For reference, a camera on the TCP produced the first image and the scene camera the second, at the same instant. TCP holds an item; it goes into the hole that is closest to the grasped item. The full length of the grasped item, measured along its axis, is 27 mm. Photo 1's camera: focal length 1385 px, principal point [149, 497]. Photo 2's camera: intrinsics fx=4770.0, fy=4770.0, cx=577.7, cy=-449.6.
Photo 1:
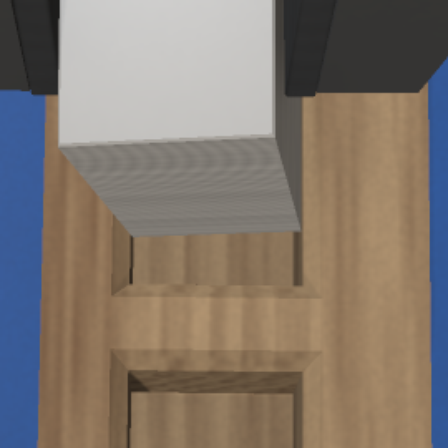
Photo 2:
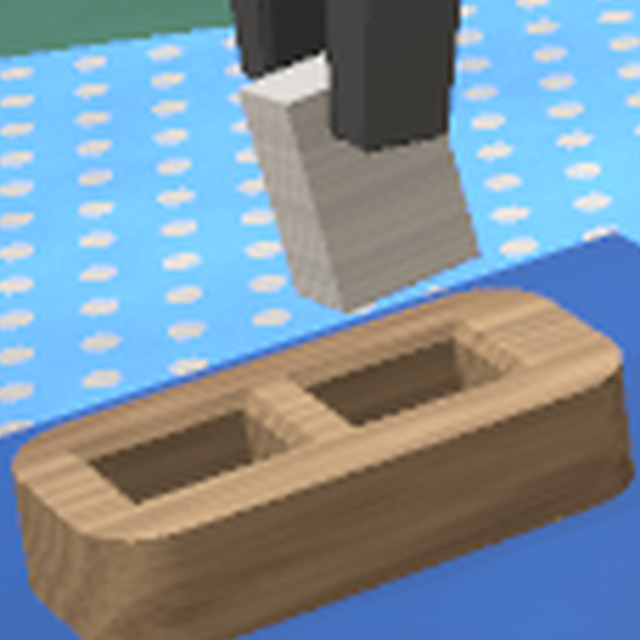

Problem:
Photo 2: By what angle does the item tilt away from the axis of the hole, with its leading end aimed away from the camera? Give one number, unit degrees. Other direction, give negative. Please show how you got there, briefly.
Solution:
If it were straight, the item would be seen about 66° from end-on
It's seen about 72° from end-on
Its tail end leans 72 - 66 = 6° further from the camera, so its leading end points nearer to the camera
Answer: -6
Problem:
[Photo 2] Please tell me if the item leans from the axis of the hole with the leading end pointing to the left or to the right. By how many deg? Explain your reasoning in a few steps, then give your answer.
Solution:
Leading end at [388, 275]
10 mm back along its center line: [367, 199]
If it were straight, that would be at [379, 200]
The difference has a component of 11.8 px to the left
At about 8.27 px/mm, that's 11.8 / 8.27 = 1.4 mm
Its tail end leans asin(1.4 / 10) = 8° that way, so its leading end points to the right
Answer: right, 8°
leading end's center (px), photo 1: [216, 121]
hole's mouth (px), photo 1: [217, 169]
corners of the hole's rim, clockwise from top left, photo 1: [132, 60], [304, 61], [304, 281], [129, 279]
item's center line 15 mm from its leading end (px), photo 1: [191, 59]
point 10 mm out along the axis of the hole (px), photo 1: [221, 128]
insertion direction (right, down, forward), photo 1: [0.01, 0.12, 0.99]
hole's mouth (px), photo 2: [406, 371]
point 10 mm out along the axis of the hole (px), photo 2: [396, 296]
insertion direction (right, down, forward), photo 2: [0.11, 0.96, 0.27]
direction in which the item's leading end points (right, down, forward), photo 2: [0.25, 0.95, 0.17]
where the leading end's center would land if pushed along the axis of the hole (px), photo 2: [400, 371]
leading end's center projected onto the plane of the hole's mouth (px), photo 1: [211, 174]
